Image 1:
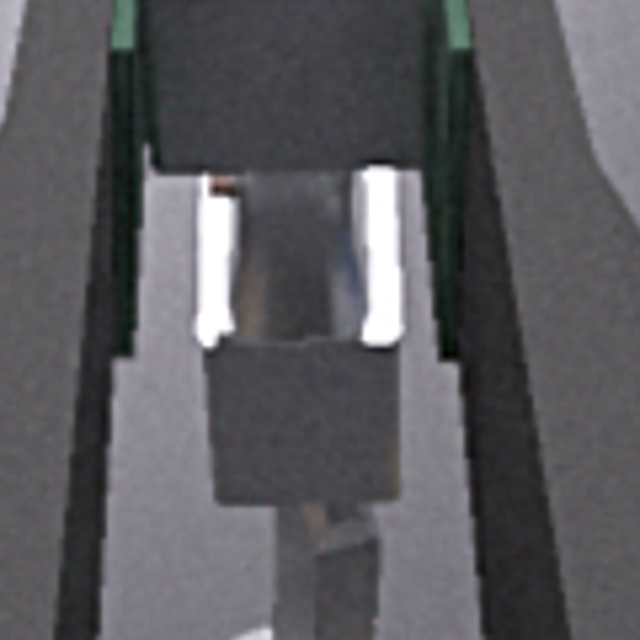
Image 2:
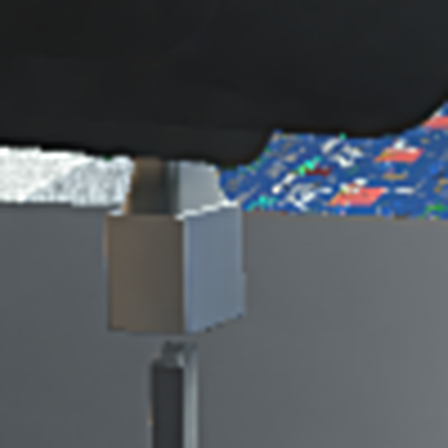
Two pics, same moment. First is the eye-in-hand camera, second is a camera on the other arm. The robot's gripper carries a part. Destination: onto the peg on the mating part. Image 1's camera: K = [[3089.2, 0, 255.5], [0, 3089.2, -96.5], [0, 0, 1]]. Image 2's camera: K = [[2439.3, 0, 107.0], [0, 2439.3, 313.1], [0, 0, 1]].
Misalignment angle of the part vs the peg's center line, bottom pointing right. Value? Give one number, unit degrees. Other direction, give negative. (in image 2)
1
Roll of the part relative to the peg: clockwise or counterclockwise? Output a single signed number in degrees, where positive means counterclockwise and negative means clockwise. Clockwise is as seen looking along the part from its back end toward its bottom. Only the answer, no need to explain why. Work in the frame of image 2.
-16
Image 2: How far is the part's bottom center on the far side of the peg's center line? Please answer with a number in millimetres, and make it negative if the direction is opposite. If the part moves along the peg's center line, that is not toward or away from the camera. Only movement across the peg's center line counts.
4
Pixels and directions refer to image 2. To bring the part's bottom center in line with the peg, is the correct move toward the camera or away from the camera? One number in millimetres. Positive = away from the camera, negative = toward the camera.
-4
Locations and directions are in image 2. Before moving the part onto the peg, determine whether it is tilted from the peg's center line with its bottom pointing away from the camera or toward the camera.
Toward
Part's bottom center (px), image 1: (306, 407)
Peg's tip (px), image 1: (329, 478)
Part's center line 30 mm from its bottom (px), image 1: (288, 23)
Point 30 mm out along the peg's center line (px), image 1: (345, 125)
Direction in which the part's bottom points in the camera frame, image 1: [0.04, 0.77, 0.63]
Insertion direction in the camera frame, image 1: [-0.01, 0.73, 0.68]
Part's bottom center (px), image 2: (177, 323)
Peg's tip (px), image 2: (173, 348)
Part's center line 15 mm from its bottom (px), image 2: (173, 196)
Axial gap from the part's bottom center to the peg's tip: 2 mm
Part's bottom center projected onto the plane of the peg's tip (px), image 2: (177, 340)
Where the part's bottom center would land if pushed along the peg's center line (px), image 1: (305, 429)
